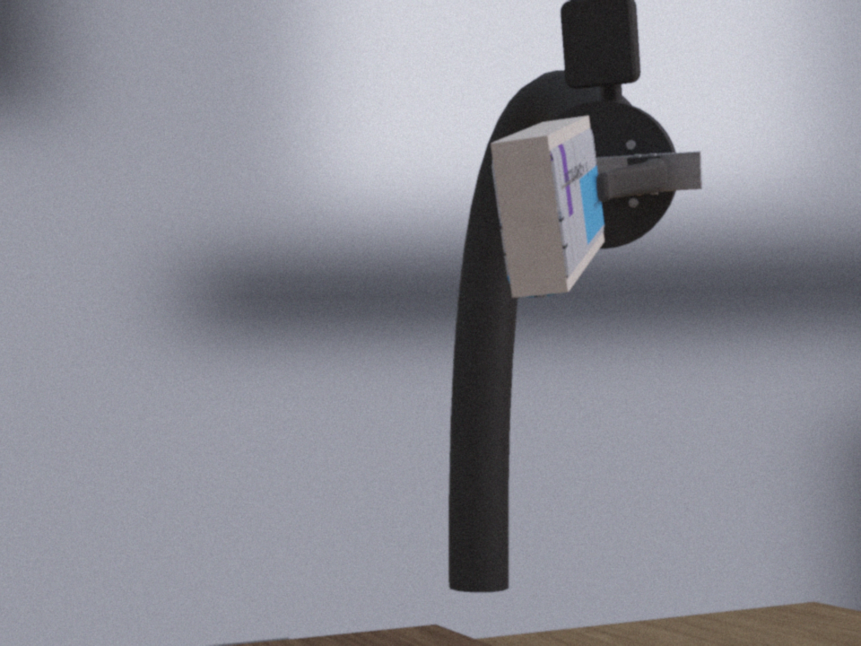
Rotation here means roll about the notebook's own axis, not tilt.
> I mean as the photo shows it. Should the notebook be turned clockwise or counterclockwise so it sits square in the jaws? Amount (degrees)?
Clockwise, 4°

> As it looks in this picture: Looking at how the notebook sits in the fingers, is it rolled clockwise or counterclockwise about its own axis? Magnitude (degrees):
Counterclockwise, 4°

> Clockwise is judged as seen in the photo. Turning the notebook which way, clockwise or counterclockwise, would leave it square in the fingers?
Clockwise

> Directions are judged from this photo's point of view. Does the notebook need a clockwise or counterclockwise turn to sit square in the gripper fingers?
Clockwise
